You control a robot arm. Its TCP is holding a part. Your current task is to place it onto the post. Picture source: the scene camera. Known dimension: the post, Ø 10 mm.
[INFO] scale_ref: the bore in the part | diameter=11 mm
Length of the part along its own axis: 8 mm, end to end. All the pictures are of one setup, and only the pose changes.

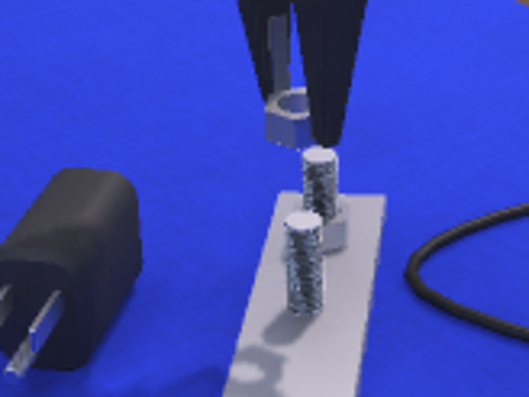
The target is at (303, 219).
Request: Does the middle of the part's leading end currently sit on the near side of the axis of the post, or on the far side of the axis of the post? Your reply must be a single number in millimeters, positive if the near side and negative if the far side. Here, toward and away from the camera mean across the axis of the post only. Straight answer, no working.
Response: 0

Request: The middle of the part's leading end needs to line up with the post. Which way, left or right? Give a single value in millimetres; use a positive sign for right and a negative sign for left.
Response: 0

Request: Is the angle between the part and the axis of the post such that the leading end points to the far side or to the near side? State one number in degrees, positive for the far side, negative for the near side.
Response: -0.1

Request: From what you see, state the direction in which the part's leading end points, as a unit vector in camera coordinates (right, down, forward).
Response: [-0.02, 0.90, 0.44]

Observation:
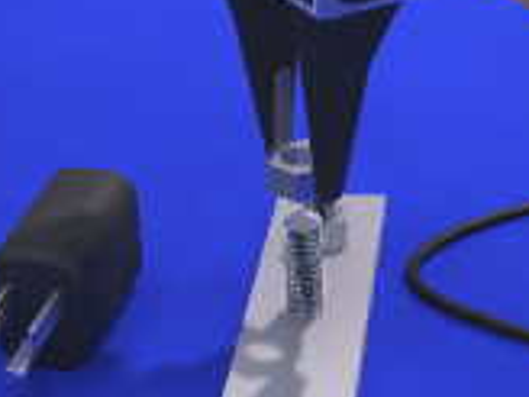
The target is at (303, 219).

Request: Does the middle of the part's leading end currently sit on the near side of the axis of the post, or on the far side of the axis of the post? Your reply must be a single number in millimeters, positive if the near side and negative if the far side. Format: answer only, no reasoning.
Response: 0

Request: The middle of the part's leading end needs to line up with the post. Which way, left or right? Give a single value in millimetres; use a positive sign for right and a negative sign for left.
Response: 0

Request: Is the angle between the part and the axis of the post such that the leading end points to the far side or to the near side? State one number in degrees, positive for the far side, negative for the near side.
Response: 0.0

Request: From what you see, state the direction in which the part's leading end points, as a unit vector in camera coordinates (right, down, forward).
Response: [-0.02, 0.90, 0.44]

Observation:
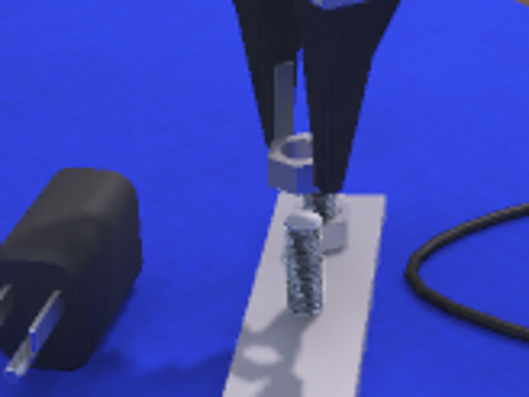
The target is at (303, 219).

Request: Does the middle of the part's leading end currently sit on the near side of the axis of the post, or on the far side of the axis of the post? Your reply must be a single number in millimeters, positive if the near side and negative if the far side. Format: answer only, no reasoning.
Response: 0

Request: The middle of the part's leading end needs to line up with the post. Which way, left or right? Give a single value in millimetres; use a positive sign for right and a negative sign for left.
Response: 0

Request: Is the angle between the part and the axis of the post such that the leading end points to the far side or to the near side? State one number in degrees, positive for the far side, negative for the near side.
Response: 0.0

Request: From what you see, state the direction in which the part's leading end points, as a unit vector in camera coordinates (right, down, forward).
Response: [-0.02, 0.90, 0.44]

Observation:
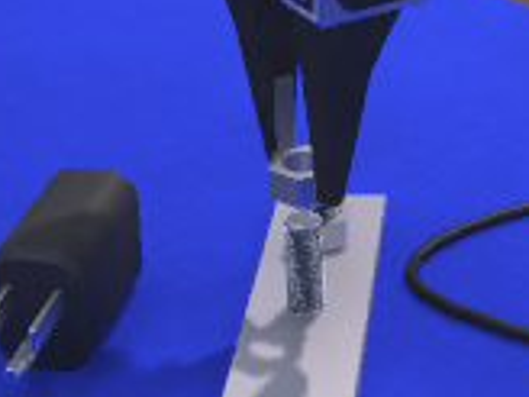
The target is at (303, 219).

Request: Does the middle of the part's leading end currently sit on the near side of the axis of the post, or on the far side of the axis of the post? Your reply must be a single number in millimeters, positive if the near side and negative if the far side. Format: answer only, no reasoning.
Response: 0

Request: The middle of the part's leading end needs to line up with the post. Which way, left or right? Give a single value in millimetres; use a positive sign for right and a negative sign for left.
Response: 0

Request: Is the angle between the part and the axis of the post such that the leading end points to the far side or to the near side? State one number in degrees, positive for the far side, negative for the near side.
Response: 0.1

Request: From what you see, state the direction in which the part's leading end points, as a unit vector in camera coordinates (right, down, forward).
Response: [-0.03, 0.90, 0.44]

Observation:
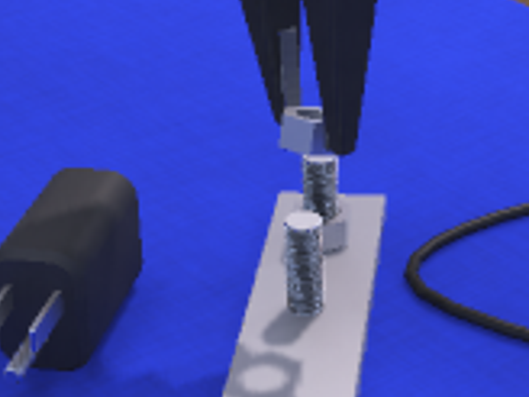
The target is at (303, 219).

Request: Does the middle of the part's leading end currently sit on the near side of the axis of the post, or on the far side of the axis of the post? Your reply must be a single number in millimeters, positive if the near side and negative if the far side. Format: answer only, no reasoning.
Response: 5

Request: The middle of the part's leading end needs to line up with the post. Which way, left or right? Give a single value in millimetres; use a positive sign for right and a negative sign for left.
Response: -3

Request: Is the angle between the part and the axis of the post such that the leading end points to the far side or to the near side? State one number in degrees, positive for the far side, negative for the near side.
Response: -13.8

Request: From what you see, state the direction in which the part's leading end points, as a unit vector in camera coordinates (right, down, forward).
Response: [-0.16, 0.97, 0.20]

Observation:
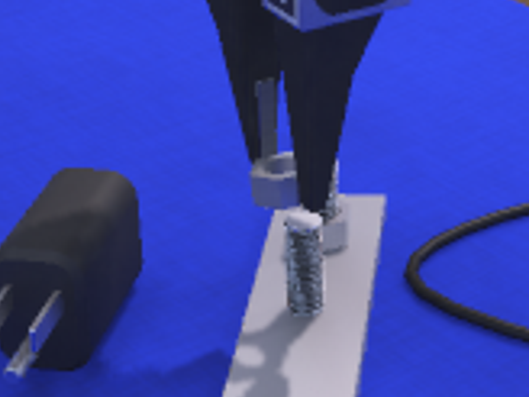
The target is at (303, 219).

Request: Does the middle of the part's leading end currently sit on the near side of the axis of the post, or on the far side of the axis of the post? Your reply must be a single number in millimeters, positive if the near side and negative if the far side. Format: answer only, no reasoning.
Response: 2

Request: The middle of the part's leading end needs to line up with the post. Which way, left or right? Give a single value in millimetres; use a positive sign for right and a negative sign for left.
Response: 4

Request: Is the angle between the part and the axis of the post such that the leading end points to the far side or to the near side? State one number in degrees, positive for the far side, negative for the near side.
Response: -6.5

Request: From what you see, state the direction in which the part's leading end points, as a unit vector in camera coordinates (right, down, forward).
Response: [0.09, 0.93, 0.35]

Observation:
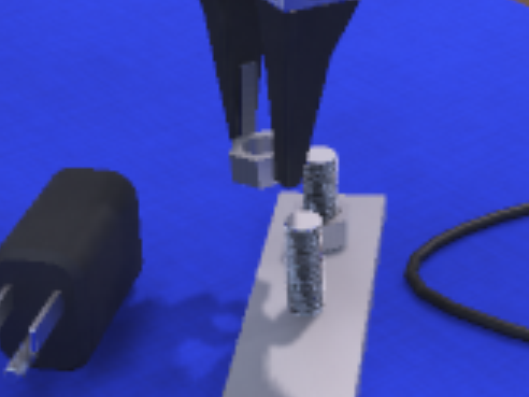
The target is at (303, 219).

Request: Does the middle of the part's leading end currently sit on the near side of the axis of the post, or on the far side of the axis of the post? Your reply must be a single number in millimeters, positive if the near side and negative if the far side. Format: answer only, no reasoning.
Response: -22

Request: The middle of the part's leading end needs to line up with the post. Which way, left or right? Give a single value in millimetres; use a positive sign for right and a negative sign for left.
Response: 10

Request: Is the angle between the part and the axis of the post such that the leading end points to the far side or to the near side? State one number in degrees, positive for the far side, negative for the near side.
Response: -1.9

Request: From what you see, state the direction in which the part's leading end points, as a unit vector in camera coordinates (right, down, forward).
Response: [0.05, 0.91, 0.42]
